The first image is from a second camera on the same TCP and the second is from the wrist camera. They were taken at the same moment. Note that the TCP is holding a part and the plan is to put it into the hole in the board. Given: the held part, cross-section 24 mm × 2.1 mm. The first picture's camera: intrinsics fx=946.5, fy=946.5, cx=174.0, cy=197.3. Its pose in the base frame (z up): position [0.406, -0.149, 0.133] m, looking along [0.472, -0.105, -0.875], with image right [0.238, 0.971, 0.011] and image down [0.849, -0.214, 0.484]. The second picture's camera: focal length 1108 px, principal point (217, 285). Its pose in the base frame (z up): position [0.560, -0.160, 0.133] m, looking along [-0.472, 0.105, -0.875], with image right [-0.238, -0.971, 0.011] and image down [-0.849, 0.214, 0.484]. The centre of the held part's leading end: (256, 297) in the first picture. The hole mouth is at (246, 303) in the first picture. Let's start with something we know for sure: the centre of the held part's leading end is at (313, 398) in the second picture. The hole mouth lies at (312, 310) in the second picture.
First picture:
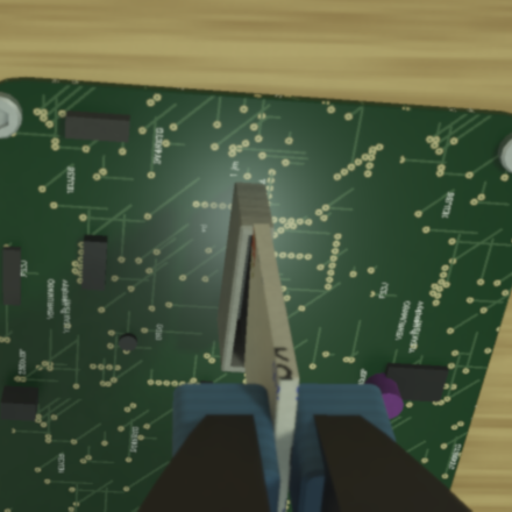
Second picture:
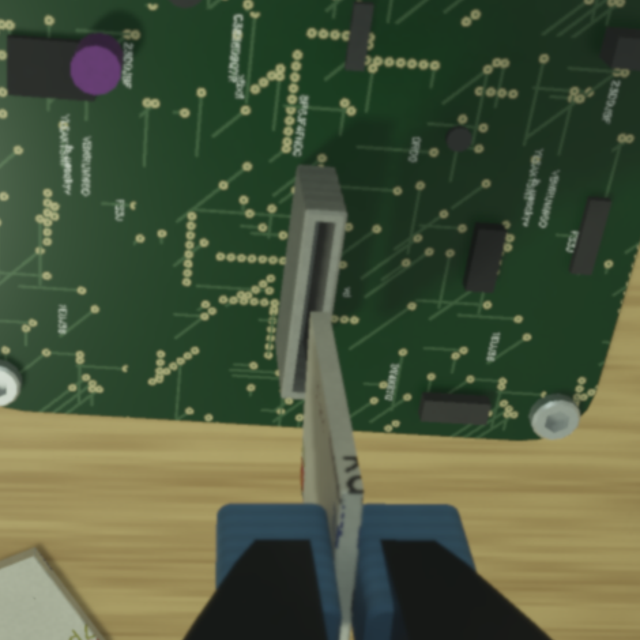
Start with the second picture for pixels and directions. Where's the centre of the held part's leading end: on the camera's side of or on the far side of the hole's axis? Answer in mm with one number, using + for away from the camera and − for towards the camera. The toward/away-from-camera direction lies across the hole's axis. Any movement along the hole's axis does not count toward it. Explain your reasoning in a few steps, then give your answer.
The second picture: leading end at (313, 398), hole at (312, 310)
The first picture: leading end at (256, 297), hole at (246, 303)
Let g be the gap along the axis, d the offset away from the second picture's camera, and s the offset to the right in the second picture
s ≈ -1.6 mm
In the second picture it looks 10.3 mm out along the axis: 0.51 g + 0.86 d + 0.01 s = 10.3
In the first picture it looks -0.8 mm out along the axis: 0.58 g - 0.81 d + 0.02 s = -0.8
Solving: g = 8.4 mm, d = 7.0 mm
=> 7.0
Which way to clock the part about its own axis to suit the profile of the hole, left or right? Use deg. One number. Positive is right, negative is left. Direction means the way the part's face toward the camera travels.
4
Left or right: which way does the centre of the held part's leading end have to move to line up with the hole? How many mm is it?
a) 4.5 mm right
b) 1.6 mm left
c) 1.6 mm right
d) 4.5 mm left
c
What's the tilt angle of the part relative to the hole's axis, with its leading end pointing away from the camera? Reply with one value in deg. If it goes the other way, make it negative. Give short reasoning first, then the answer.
Leading end at (313, 398)
30 mm back along its center line: (340, 577)
If it were straight, that would be at (340, 577)
The difference has a component of 0.0 px away from the camera
At about 7.8 px/mm, that's 0.0 / 7.8 = 0.0 mm
Its tail end leans asin(0.0 / 30) = 0° that way
=> 0
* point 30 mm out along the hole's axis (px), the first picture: (265, 445)
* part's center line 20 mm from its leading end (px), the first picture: (270, 392)
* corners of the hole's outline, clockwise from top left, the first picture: (248, 234), (265, 235), (245, 367), (230, 366)
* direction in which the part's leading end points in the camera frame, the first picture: [-0.01, -0.48, 0.88]
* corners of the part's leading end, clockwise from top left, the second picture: (310, 311), (328, 311), (316, 477), (299, 477)
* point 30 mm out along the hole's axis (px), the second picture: (339, 463)
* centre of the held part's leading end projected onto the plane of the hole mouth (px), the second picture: (307, 359)
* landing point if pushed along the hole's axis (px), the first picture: (251, 264)
